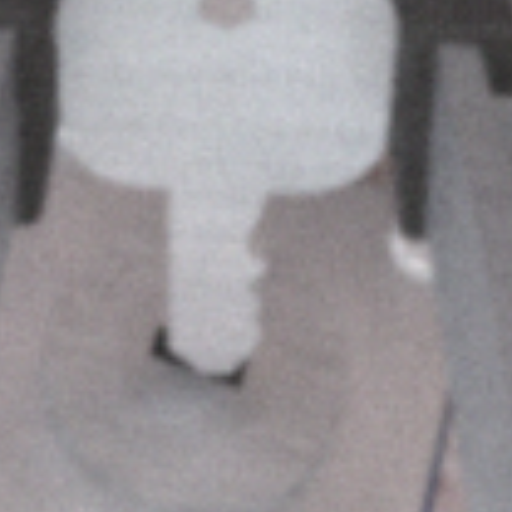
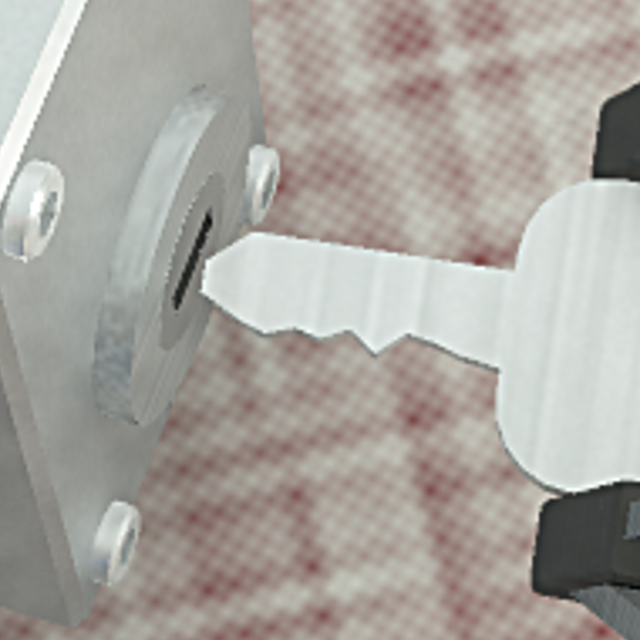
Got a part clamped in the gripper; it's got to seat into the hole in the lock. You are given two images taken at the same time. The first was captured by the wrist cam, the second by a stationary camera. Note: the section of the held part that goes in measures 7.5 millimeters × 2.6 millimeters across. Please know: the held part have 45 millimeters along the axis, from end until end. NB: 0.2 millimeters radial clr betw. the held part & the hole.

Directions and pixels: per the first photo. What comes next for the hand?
Tilt the part's rear end 10 degrees to the right and 3 degrees nearer to the camera, pivoting on its tip. Roll it 14 degrees clockwise, as seen from its rear end. Shift the part 1.3 mm to the left and 0.6 mm further from the camera. Then guide it straight in.
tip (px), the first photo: (216, 358)
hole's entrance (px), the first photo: (199, 356)
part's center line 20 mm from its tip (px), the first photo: (221, 190)
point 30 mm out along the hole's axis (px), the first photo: (267, 134)
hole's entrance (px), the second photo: (192, 260)
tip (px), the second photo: (204, 279)
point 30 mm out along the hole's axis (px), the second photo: (587, 376)
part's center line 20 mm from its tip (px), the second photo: (478, 321)
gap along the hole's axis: 1.5 mm
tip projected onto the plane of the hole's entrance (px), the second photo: (185, 273)
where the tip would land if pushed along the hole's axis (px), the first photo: (213, 368)
